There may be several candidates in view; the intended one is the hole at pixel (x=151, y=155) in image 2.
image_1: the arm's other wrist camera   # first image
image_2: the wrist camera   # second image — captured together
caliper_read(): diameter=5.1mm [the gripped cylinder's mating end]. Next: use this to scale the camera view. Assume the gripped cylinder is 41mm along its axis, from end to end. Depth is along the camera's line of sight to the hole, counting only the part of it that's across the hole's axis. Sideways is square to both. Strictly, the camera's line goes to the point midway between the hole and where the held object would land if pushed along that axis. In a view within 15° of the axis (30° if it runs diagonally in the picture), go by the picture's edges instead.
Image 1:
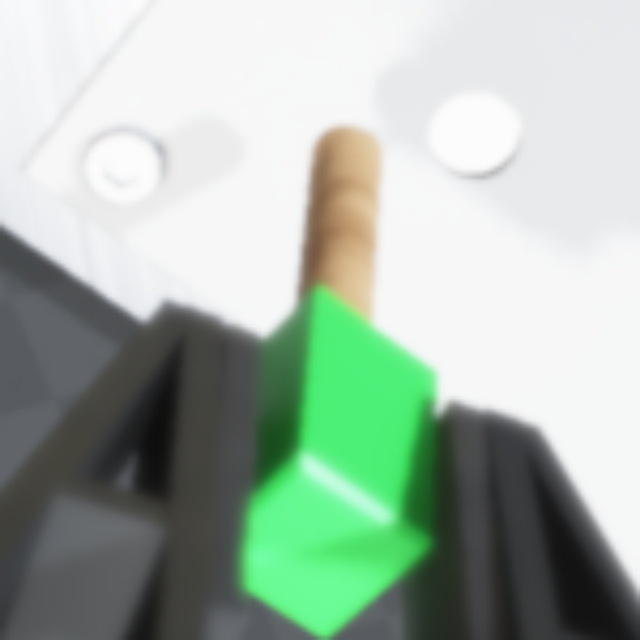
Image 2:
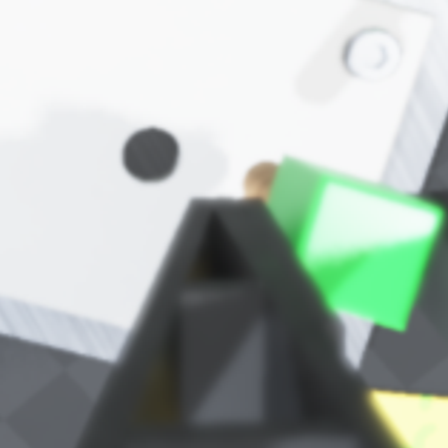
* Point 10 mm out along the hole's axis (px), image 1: (484, 188)
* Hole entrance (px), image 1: (475, 137)
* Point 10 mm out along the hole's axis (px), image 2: (163, 184)
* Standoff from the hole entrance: 12 mm
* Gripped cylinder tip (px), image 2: (266, 185)
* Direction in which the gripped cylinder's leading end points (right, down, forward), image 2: [-0.01, -0.03, 1.00]
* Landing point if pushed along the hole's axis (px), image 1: (343, 95)
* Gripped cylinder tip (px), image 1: (346, 155)
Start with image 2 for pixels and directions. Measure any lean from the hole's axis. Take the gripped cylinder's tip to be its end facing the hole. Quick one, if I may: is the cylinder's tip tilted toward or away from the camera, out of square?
Away
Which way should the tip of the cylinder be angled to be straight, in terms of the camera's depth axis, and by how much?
Toward the camera, 10°
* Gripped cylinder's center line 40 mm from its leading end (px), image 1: (314, 536)
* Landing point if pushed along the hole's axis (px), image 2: (245, 149)
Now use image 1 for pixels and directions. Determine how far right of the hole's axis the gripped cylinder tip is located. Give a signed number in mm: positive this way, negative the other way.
-9
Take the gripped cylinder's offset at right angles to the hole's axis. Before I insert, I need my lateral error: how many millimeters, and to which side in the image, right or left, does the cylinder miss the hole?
9 mm, left
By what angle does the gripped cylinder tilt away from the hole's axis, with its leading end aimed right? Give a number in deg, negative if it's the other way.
+5
